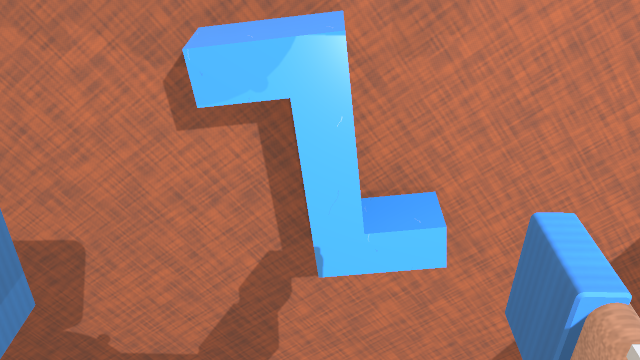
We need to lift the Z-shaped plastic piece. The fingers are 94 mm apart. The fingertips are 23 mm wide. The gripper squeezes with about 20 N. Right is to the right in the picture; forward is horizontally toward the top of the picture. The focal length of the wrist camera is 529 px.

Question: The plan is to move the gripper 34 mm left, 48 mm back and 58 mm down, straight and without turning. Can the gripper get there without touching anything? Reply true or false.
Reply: true

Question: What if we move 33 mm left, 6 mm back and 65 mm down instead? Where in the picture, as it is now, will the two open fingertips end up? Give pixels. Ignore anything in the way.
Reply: [25, 131] and [337, 137]

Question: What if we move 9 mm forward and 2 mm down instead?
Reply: [14, 212] and [523, 221]
